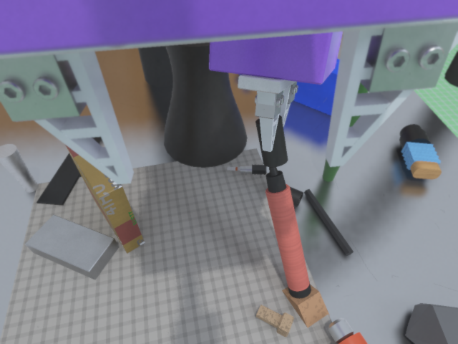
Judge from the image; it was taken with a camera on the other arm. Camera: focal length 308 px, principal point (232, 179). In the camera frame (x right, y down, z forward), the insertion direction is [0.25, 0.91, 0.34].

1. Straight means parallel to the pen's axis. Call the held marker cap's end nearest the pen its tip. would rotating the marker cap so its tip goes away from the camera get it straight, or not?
no
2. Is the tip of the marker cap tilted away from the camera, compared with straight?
Yes
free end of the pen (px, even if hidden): (271, 163)
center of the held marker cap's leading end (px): (275, 161)
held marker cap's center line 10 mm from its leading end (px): (273, 148)
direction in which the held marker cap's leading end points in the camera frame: [0.21, 0.86, 0.46]
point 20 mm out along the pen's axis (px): (265, 136)
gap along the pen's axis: 1.3 mm
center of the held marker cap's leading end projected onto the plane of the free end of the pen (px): (275, 163)
